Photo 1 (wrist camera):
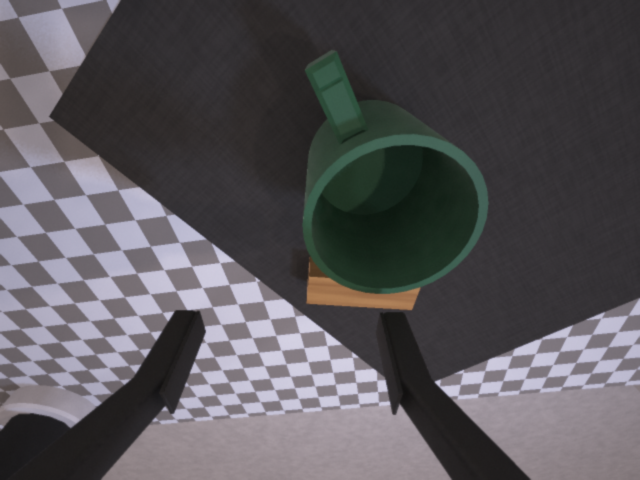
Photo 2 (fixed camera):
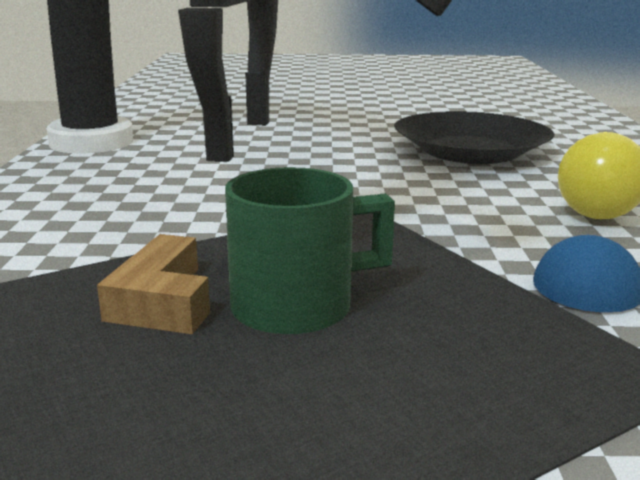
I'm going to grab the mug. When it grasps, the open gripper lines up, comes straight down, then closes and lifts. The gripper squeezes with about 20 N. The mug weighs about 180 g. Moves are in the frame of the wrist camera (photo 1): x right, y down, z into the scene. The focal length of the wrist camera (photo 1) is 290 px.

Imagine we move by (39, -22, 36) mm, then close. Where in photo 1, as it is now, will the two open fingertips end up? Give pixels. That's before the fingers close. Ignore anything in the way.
(298, 264) and (433, 266)

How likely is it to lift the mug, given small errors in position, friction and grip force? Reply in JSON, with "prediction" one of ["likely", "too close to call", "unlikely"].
{"prediction": "unlikely"}
